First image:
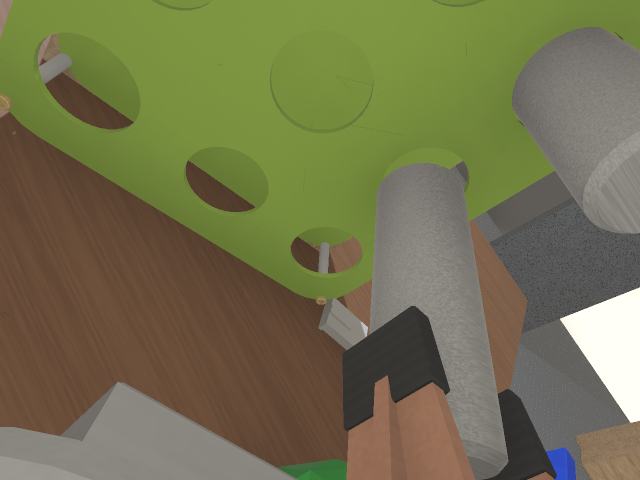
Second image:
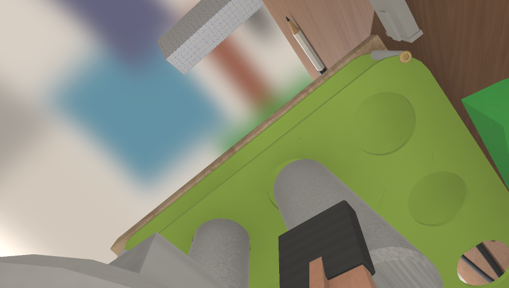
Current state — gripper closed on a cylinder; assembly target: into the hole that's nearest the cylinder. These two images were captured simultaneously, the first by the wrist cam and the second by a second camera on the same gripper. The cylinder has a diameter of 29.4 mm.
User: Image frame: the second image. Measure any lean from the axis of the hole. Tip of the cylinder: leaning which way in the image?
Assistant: Left

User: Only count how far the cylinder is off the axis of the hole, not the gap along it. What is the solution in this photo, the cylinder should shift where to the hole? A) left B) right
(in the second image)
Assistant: A

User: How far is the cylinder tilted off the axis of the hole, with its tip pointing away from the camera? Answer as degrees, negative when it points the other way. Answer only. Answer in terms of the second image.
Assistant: 3

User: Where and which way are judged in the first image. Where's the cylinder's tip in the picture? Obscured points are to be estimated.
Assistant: (419, 193)

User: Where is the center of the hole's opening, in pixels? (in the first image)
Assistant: (424, 185)

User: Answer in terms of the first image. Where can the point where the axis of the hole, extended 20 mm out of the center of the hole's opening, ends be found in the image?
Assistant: (433, 223)

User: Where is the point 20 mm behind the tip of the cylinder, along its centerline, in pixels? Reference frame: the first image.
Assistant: (421, 235)

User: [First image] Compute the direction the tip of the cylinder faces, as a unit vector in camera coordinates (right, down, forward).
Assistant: [0.12, -0.75, 0.65]

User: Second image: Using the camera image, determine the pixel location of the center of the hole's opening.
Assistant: (298, 187)

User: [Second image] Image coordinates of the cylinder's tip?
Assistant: (302, 187)

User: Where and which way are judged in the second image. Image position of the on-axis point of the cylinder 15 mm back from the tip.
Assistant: (311, 198)

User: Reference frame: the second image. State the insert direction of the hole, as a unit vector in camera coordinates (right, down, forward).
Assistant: [-0.01, -0.29, 0.96]

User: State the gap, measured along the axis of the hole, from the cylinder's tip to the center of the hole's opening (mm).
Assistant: 2.3 mm

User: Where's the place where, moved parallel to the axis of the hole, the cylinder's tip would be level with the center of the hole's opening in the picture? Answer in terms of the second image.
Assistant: (302, 185)

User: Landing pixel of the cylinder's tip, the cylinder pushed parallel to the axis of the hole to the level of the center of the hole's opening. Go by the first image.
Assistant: (418, 189)
